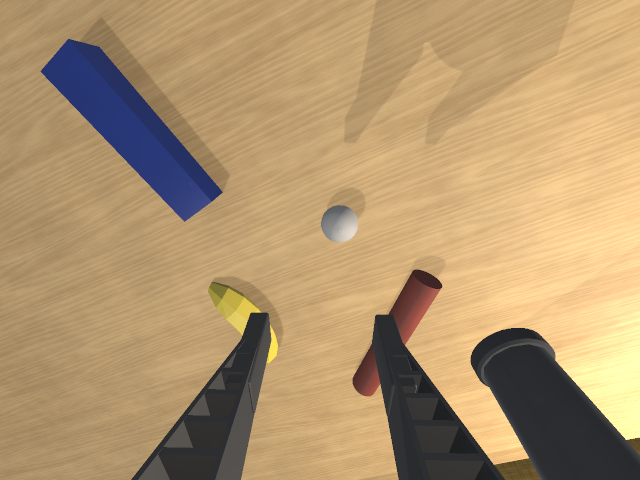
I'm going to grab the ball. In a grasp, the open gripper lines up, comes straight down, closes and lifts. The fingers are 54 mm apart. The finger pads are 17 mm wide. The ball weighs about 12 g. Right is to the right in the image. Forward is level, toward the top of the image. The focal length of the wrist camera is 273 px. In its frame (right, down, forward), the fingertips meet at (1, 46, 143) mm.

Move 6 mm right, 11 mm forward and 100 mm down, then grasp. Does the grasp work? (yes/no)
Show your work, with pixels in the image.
Open fingertips: (297, 230) and (362, 231)
Their height above the table: 41 mm
Way in: clear.
Between the pads: nothing. They close 7 mm short of it.
Answer: no

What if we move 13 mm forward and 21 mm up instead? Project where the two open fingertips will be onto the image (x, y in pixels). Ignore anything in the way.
(259, 339) and (383, 341)

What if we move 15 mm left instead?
(242, 326) and (344, 328)

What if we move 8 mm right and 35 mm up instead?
(275, 388) and (407, 391)

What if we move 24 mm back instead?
(273, 359) and (369, 360)
